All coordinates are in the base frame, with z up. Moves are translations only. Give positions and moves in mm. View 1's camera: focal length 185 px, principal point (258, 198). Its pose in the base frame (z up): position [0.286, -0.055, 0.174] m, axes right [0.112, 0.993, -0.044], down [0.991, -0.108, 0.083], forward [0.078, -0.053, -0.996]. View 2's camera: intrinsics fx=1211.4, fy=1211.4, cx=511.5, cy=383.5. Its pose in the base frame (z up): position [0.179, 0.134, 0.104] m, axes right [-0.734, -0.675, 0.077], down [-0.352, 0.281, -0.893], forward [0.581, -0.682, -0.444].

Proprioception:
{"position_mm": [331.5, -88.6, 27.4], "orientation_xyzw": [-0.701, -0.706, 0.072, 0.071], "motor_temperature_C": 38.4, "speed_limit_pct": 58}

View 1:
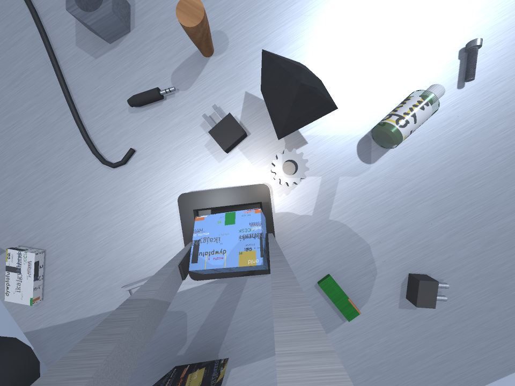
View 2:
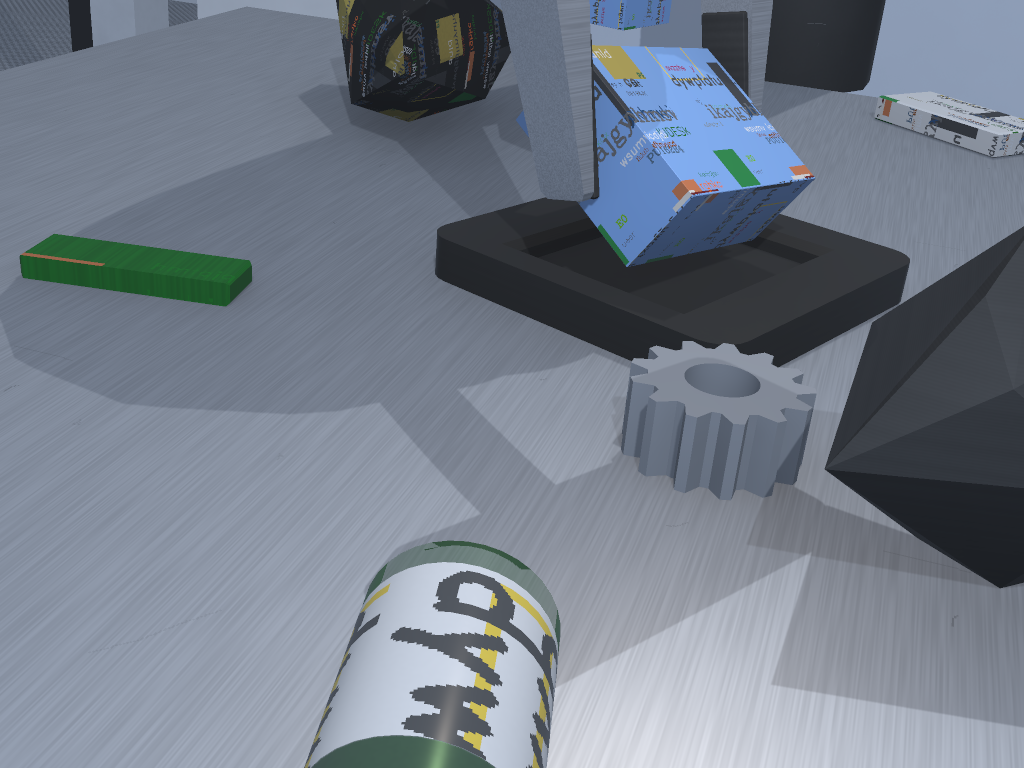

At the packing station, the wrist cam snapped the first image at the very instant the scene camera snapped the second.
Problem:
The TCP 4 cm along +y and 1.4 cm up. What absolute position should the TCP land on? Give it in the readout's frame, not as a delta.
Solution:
[331.5, -48.6, 41.4]

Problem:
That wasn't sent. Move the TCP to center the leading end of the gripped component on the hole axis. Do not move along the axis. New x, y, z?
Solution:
[324.4, -94.6, 27.4]
